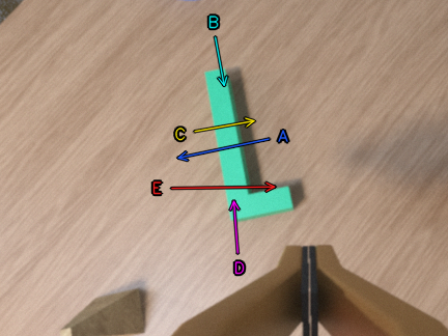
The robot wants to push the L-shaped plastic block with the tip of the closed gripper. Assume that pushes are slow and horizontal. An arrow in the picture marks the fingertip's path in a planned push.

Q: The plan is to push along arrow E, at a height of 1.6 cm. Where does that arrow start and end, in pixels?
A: From (171, 188) to (274, 186)

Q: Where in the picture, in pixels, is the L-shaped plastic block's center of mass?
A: (238, 157)

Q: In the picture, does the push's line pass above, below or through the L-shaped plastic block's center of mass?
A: Below it

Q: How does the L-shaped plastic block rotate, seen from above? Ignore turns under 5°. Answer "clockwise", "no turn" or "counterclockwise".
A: counterclockwise
